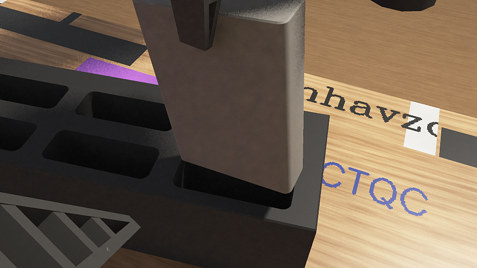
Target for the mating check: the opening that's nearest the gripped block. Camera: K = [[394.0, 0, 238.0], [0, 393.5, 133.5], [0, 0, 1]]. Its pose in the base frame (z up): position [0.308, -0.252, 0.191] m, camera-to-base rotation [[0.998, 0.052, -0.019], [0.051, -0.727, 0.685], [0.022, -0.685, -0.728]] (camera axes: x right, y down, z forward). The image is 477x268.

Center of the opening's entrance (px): (234, 180)
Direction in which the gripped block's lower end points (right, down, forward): [0.10, 0.71, 0.70]
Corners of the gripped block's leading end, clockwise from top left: (198, 135), (303, 165), (288, 194), (180, 159)
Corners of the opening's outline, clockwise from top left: (184, 153), (296, 176), (290, 211), (170, 185)
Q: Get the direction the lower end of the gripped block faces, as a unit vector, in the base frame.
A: [0.13, -0.03, -0.99]
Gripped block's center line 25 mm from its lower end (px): (232, 115)
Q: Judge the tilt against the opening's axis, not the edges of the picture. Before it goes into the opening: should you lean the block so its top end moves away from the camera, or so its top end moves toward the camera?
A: toward
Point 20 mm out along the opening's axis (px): (234, 149)
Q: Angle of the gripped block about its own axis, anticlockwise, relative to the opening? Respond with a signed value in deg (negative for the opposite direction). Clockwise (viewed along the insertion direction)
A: -13
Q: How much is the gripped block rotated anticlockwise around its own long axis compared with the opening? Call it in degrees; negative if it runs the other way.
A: -13
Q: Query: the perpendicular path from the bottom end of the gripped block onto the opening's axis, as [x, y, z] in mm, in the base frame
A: [-2.2, 0.3, 0.0]
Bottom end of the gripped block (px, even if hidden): (239, 162)
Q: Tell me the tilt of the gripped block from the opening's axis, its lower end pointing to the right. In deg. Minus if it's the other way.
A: 7
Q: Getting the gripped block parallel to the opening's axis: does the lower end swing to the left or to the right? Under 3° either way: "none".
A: Left
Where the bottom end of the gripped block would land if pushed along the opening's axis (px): (239, 181)
